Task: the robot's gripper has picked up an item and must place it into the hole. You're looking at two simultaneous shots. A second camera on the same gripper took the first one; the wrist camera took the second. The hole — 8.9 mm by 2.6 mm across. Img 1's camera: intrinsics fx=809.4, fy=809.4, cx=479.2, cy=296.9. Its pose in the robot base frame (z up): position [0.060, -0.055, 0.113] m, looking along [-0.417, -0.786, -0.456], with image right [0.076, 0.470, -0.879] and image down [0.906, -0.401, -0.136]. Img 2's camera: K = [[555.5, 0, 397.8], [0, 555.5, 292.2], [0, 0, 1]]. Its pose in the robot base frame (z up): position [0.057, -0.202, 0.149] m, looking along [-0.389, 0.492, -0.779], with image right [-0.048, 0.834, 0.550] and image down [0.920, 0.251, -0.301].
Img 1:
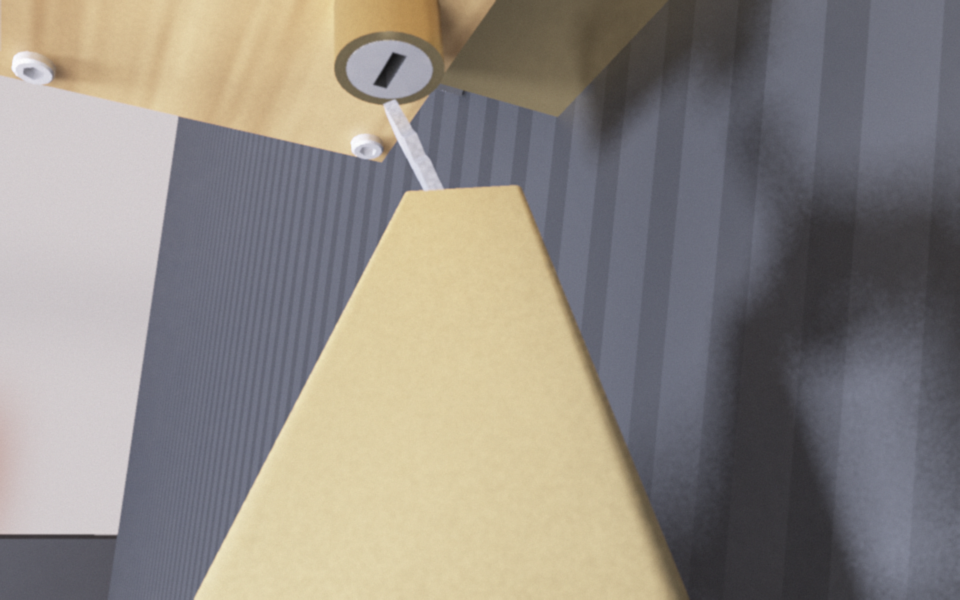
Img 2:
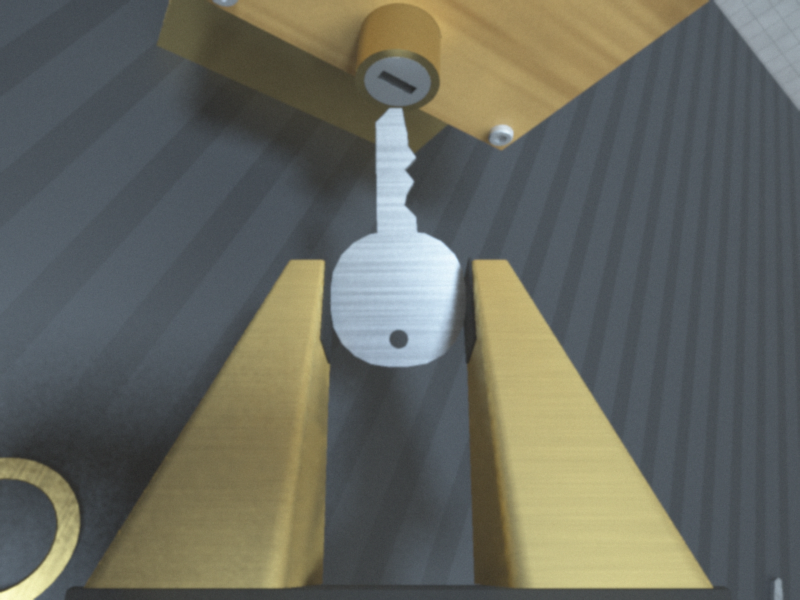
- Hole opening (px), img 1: (389, 70)

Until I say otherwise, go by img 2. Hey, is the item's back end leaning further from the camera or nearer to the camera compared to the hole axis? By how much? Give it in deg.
Further, 20°
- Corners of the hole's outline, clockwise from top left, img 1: (392, 51), (407, 56), (386, 88), (372, 84)
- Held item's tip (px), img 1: (390, 106)
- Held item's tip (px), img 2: (395, 110)
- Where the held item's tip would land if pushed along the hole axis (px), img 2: (397, 82)

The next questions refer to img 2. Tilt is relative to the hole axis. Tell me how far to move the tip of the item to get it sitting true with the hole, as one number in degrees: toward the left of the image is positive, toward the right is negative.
-4°

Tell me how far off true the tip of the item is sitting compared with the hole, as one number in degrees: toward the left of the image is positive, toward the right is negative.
4°
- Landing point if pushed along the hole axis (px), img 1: (389, 70)
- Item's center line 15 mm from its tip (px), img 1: (425, 172)
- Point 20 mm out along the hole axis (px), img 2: (392, 158)

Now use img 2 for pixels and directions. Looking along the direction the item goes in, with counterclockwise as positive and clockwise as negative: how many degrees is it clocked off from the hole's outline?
34°

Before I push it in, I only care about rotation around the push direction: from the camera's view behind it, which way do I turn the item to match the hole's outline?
Clockwise

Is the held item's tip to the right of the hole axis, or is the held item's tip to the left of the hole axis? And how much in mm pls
0 mm
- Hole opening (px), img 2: (397, 82)
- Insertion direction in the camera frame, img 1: [-0.08, -0.91, 0.42]
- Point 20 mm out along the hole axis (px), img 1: (393, 170)

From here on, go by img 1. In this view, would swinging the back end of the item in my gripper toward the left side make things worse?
No
